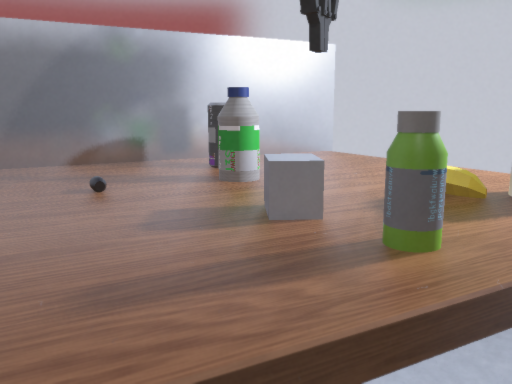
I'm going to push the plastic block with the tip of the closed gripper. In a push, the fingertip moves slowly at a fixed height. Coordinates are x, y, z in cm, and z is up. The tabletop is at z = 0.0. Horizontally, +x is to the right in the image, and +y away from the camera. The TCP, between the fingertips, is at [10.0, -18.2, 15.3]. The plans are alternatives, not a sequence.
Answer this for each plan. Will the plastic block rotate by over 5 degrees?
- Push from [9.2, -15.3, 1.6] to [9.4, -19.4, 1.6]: Yes.
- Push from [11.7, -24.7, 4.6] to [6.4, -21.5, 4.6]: Yes.
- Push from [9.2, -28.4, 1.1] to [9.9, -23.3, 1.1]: Yes.
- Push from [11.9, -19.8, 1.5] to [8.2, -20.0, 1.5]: Yes.
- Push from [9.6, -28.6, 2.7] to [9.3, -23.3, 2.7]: Yes.
